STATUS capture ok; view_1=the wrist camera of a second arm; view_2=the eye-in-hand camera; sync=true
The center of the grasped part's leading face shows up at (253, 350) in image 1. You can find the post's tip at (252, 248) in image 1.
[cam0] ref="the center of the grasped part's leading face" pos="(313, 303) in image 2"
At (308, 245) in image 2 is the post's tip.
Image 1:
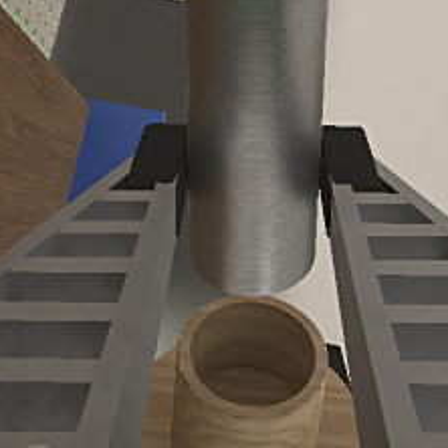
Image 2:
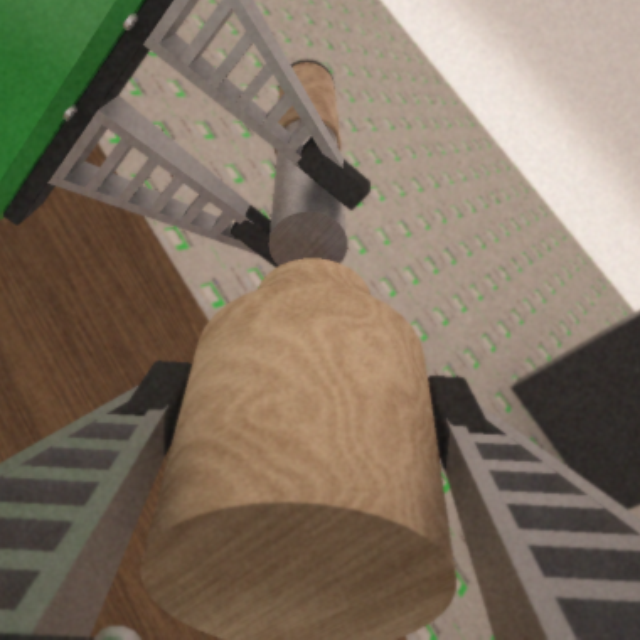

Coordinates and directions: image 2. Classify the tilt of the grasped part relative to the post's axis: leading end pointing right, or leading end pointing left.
right
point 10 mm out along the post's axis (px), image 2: (308, 264)
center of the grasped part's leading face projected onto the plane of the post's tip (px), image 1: (254, 243)
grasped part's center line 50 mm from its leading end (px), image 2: (304, 469)
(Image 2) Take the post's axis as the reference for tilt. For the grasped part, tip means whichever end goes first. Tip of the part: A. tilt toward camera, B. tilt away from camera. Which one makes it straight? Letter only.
B
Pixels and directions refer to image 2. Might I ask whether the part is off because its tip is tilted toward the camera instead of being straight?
Yes
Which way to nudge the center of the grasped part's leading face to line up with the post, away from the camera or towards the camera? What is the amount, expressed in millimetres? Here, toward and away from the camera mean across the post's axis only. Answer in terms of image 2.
towards, 0.6 mm
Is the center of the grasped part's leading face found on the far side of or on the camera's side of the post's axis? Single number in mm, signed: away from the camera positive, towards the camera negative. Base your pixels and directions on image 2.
0.6
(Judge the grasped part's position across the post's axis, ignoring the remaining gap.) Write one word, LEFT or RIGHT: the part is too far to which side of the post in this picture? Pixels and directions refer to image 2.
RIGHT
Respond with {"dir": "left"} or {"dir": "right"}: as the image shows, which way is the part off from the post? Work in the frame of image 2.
{"dir": "right"}
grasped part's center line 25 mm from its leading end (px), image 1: (243, 438)
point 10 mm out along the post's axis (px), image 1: (252, 289)
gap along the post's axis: 27.0 mm
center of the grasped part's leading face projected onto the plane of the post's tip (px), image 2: (312, 247)
